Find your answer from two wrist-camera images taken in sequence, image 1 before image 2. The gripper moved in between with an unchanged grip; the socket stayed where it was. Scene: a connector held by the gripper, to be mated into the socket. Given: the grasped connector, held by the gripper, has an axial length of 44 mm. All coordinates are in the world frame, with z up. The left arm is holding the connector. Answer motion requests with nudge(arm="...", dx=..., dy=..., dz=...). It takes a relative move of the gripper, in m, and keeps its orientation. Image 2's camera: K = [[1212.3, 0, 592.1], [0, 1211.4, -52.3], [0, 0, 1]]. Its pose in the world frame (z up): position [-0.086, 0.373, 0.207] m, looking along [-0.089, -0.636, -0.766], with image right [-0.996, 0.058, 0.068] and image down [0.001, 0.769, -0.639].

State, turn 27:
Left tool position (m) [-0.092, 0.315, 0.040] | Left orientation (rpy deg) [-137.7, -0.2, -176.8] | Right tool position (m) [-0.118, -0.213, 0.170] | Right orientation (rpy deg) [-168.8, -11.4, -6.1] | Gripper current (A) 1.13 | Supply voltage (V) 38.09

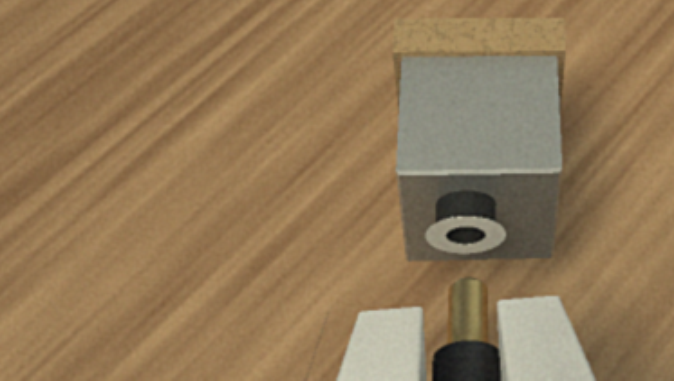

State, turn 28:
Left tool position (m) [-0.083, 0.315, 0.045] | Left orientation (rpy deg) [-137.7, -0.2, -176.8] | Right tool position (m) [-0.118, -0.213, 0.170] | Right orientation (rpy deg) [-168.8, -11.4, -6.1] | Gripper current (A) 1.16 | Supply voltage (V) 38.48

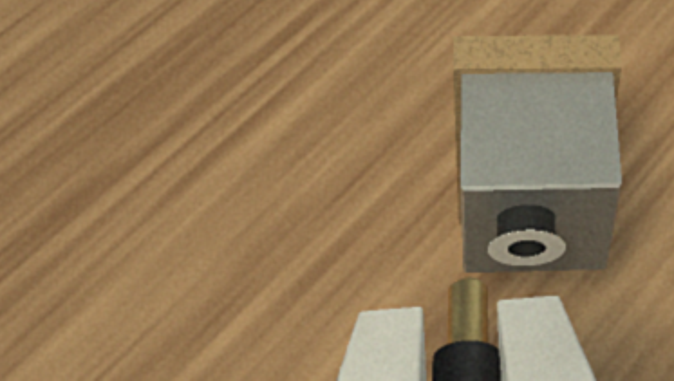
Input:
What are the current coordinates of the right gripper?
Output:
[-0.118, -0.213, 0.170]

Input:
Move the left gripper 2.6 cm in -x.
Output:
nudge(arm="left", dx=-0.026, dy=0.000, dz=0.000)
